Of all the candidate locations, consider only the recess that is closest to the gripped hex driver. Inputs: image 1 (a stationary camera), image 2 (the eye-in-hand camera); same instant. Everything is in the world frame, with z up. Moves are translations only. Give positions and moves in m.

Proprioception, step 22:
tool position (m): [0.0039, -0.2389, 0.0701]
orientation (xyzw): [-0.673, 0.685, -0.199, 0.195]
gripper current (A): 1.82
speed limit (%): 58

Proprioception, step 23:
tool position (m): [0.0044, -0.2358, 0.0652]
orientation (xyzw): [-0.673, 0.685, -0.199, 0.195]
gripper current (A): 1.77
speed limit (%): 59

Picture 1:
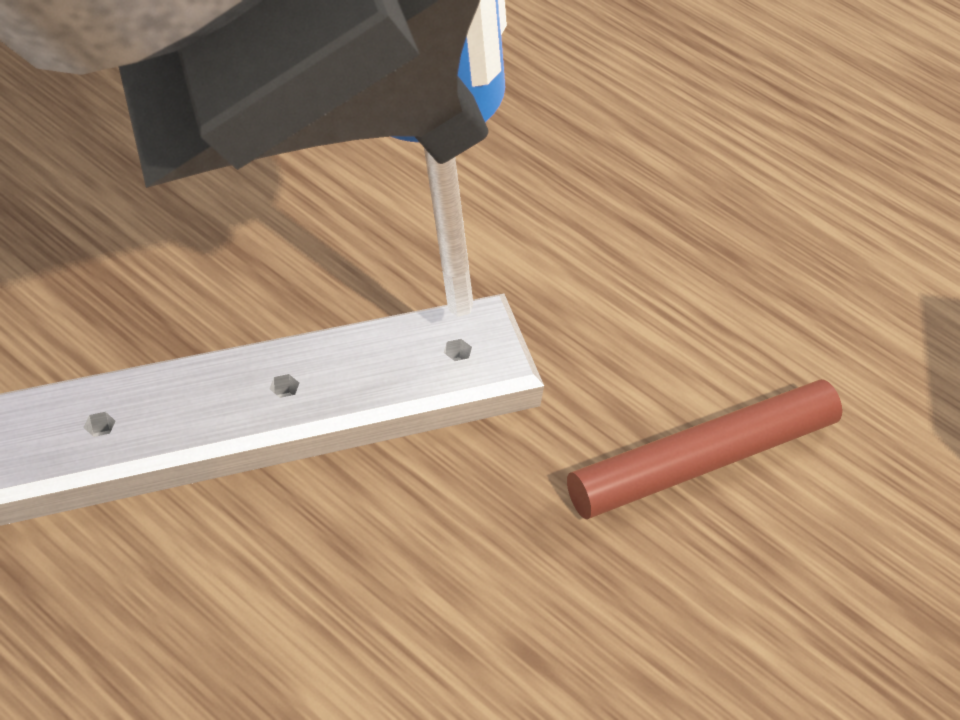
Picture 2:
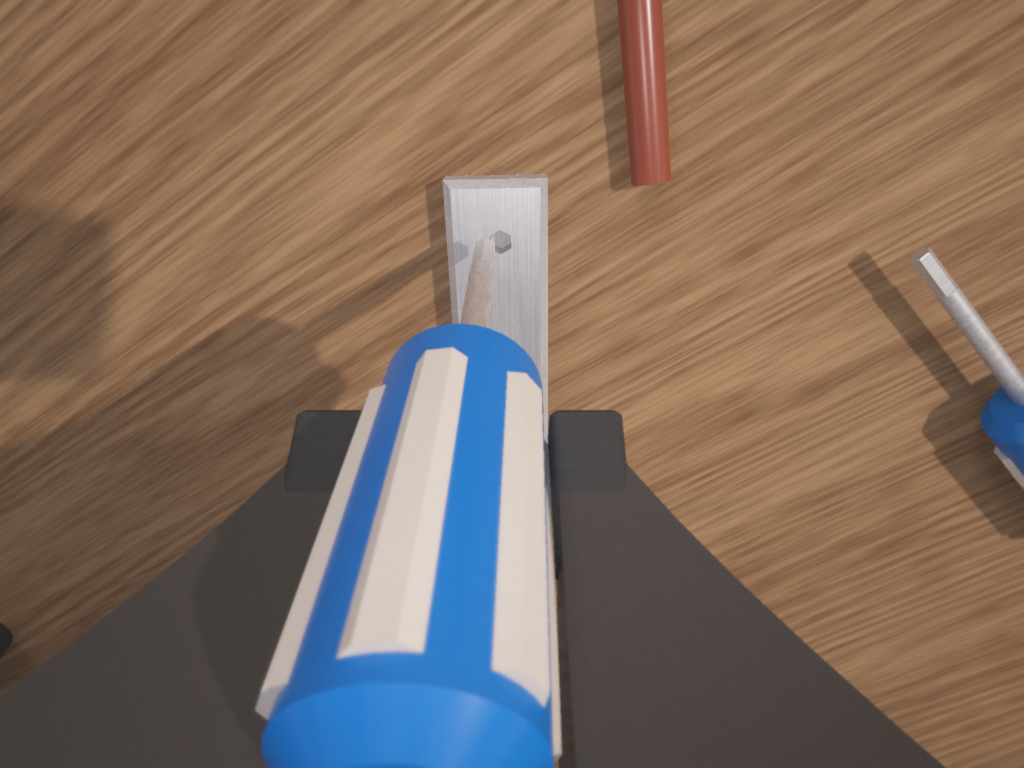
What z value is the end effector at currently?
0.0652 m
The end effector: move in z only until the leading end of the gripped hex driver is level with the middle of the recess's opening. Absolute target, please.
[0.0044, -0.2358, 0.0580]
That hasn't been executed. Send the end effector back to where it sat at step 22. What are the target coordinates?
[0.0039, -0.2389, 0.0701]
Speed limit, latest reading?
59%
